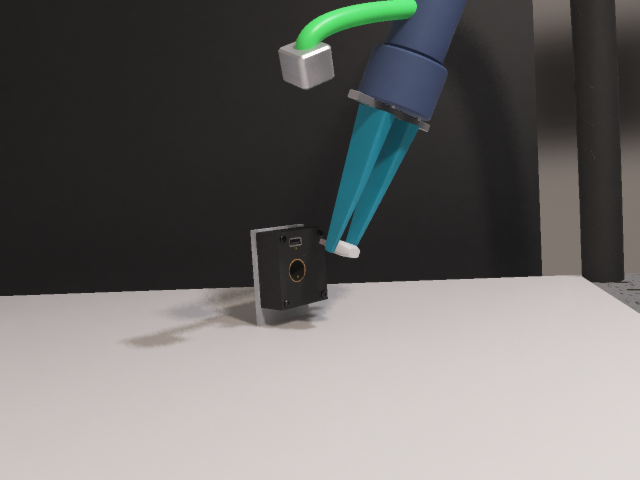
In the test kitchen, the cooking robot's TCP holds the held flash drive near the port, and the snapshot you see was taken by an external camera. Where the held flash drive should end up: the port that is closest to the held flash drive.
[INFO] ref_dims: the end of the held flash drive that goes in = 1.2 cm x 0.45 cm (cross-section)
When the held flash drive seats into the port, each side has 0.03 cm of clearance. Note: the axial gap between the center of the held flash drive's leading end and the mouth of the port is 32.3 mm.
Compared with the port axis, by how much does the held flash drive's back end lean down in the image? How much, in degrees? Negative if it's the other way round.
14

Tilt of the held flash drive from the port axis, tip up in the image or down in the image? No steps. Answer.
up

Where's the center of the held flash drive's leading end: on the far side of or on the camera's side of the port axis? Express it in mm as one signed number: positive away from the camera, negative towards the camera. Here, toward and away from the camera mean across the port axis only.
1.6

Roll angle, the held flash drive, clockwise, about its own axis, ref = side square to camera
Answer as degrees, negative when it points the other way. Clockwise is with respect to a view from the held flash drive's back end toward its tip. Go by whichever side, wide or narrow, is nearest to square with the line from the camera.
-6

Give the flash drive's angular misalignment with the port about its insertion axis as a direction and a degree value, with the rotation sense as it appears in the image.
clockwise 14 deg

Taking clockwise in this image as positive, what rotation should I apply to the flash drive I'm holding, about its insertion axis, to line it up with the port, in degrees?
-14°
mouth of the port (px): (295, 241)
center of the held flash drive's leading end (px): (324, 241)
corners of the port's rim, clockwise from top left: (289, 239), (300, 238), (300, 244), (290, 245)
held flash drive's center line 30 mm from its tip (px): (351, 251)
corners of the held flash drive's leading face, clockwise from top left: (320, 238), (329, 239), (328, 245), (318, 243)
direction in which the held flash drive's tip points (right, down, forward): [-0.71, -0.26, 0.66]
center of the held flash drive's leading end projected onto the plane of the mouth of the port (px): (296, 240)
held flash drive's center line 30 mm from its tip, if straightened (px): (352, 242)
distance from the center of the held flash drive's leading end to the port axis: 1.8 mm
